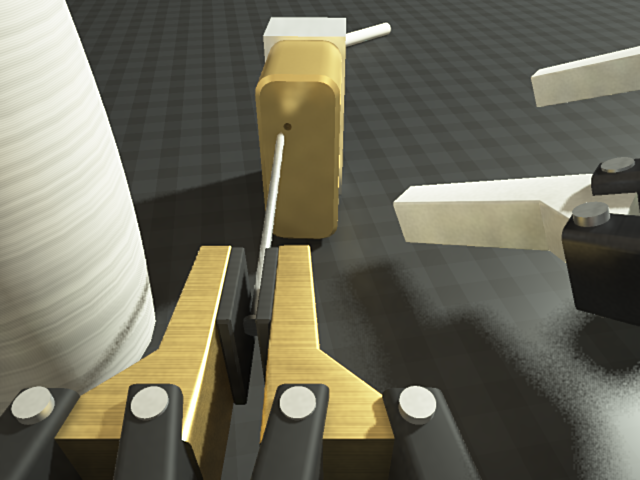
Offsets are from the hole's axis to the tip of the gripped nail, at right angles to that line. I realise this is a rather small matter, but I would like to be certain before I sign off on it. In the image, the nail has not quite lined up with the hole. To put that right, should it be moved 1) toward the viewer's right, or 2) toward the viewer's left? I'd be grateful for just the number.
1
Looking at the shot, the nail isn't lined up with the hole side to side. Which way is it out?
Left
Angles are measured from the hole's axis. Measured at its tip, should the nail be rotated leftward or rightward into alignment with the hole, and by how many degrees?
Rightward, 2°
